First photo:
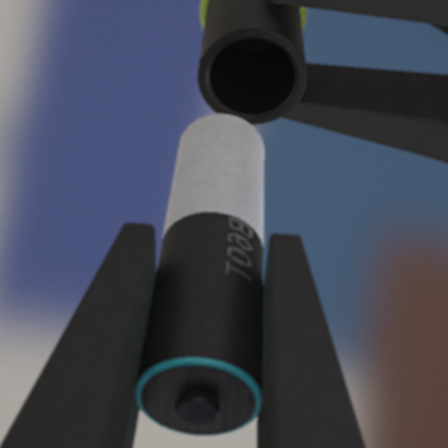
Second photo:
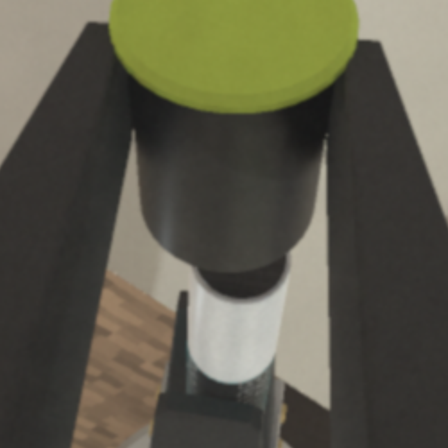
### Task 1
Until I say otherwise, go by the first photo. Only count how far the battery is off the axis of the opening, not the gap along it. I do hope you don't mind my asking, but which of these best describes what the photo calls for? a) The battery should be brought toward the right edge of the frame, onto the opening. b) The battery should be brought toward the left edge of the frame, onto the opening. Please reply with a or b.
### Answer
a

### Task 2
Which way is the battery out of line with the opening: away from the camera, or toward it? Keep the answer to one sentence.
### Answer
It is out of line away from the camera.
